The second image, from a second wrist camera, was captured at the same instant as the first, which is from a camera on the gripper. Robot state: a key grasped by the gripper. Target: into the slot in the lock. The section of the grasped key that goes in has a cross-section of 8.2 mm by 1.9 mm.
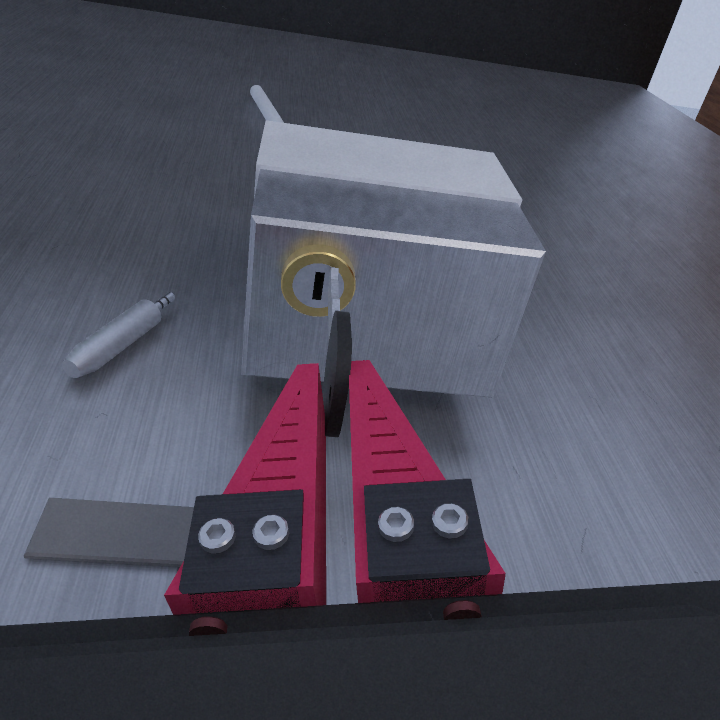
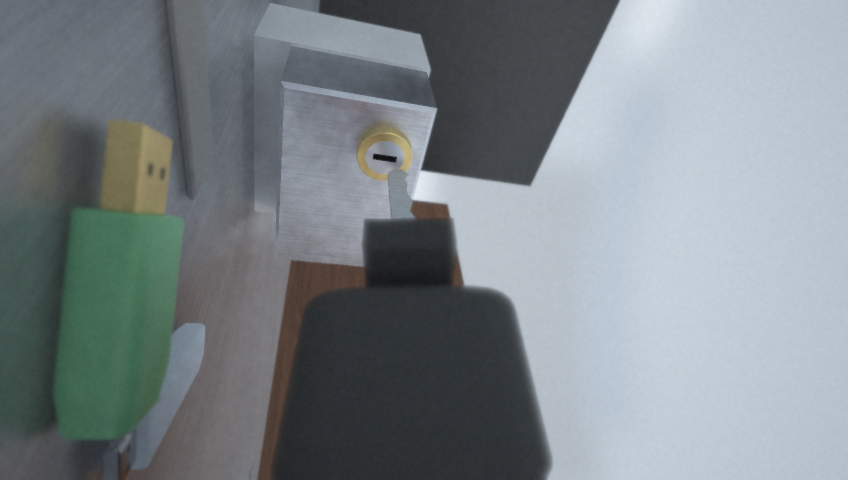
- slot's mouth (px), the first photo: [318, 286]
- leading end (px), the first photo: [333, 273]
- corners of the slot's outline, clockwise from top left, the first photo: [315, 271], [324, 272], [321, 300], [311, 299]
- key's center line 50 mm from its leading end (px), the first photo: [336, 393]
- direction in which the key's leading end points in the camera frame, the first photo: [-0.05, -0.60, 0.80]
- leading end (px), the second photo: [398, 170]
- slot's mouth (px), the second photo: [384, 158]
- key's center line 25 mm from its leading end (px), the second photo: [403, 212]
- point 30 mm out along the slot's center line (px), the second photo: [388, 207]
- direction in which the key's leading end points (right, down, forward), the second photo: [-0.10, -0.66, 0.74]
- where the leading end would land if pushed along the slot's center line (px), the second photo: [397, 167]
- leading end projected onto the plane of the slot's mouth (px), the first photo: [332, 269]
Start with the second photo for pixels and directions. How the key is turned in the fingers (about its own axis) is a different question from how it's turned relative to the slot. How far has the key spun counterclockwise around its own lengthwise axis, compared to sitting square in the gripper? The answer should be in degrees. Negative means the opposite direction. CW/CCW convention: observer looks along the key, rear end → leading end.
-12
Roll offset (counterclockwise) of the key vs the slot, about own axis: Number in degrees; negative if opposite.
0
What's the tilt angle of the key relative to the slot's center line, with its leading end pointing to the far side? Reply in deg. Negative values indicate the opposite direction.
0
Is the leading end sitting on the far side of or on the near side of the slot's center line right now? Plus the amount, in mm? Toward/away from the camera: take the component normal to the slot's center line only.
far side, 5 mm
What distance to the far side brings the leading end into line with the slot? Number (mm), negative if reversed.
-5
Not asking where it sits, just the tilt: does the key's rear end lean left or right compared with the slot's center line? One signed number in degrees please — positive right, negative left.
0
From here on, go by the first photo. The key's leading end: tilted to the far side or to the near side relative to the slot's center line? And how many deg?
0 deg
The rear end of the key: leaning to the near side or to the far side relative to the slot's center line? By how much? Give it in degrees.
0 deg
